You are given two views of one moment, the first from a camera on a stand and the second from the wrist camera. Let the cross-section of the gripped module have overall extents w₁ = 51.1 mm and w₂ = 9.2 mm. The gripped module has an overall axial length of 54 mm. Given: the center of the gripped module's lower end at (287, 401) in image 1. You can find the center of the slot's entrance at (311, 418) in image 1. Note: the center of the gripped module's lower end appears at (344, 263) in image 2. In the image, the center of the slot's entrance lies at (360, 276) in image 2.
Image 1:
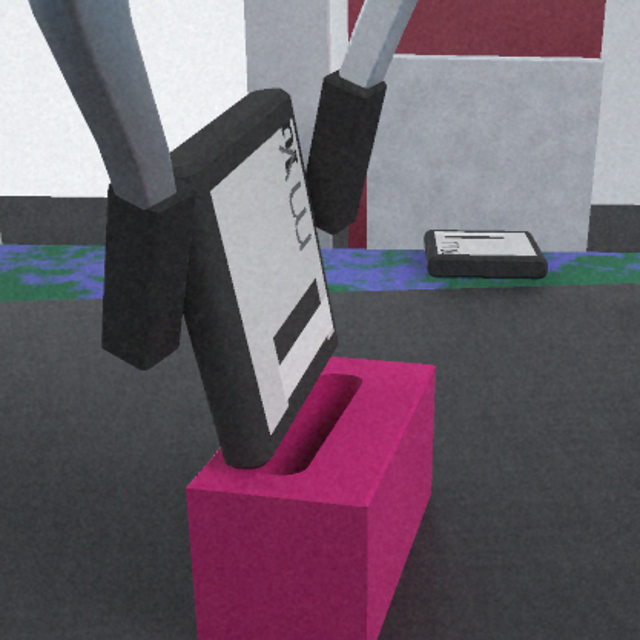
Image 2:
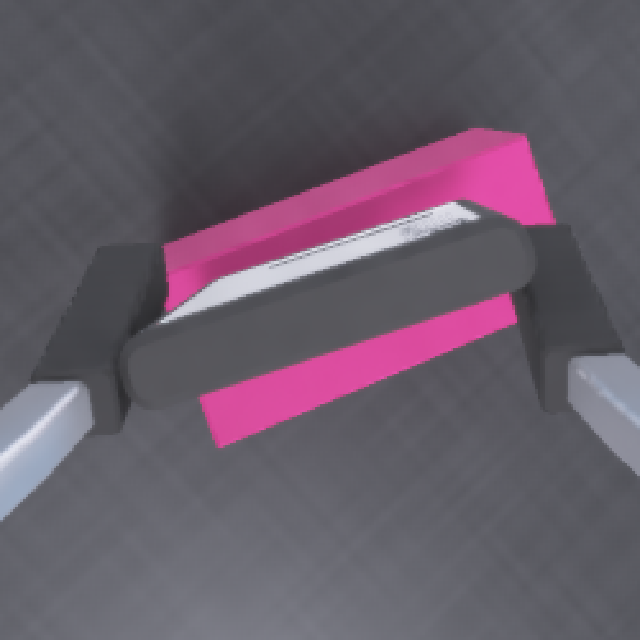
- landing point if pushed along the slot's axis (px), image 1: (288, 420)
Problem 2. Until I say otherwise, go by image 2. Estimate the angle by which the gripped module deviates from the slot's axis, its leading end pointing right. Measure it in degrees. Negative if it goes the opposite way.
11
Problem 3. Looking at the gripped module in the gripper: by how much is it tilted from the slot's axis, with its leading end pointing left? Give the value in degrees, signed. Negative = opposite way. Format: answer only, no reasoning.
-11
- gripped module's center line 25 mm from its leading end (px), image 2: (338, 282)
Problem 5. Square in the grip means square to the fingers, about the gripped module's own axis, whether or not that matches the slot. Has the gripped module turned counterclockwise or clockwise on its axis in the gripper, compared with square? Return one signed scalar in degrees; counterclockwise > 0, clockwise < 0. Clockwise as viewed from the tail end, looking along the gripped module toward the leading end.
15
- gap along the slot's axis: 4 mm
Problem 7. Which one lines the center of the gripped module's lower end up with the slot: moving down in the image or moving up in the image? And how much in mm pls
down, 3 mm
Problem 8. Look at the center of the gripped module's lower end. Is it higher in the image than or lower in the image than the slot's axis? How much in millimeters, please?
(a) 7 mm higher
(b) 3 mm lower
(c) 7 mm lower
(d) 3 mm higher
d
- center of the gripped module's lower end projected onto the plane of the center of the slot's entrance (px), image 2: (341, 259)
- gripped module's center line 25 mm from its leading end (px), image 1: (260, 283)
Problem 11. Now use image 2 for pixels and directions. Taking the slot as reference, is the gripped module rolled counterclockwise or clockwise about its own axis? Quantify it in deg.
clockwise, 2 degrees
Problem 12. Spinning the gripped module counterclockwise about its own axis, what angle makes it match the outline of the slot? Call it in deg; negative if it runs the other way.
2
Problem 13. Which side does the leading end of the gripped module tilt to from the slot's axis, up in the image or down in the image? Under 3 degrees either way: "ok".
down
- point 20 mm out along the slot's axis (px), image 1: (309, 322)
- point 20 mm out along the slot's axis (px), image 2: (381, 301)
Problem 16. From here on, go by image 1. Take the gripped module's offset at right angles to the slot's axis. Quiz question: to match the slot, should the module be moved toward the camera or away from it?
Away from it
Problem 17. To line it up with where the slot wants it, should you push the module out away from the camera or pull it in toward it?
Push out
